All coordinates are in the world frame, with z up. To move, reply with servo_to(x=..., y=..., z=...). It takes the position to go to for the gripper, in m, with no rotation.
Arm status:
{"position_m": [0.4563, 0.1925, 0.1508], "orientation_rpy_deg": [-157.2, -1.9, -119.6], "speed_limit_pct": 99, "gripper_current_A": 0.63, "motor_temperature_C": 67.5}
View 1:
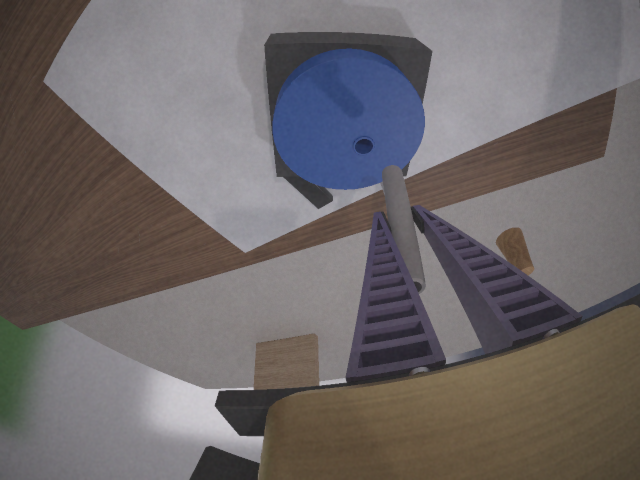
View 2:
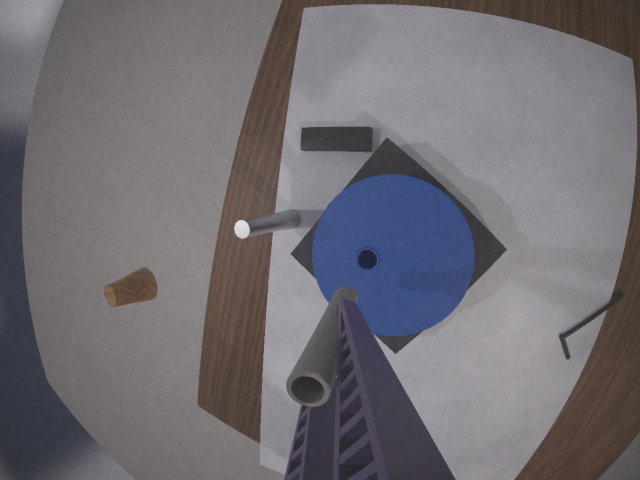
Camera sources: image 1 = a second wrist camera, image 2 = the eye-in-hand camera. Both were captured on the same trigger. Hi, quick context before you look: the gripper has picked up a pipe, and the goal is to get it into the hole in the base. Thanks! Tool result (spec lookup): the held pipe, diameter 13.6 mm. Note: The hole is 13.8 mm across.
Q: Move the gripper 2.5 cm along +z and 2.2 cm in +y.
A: servo_to(x=0.4563, y=0.2145, z=0.1758)
